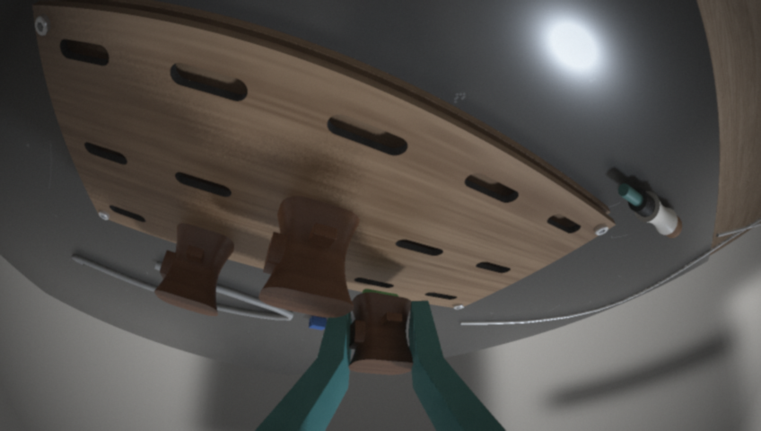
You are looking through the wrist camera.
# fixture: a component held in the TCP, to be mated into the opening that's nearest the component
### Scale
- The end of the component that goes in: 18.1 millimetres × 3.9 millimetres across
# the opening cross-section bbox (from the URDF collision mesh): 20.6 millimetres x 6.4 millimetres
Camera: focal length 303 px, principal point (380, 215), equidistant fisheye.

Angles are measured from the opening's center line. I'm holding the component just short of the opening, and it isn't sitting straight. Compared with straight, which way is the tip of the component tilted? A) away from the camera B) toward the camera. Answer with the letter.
A

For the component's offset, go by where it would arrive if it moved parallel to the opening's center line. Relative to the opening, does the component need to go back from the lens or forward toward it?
Back from the lens, 3.8 mm.

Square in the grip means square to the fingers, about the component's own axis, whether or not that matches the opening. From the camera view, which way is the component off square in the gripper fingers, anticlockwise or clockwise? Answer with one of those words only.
clockwise

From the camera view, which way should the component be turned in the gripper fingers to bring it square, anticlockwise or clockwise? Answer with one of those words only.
anticlockwise

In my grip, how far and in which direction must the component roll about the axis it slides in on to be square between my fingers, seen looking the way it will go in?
22.2° counterclockwise

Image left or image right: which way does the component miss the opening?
Image right

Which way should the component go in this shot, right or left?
It should go left.

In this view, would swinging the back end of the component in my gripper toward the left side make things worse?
No

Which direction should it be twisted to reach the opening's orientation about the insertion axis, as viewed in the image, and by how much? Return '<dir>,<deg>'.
clockwise,4.7

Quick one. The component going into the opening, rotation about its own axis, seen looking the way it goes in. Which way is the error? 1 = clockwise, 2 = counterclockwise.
2
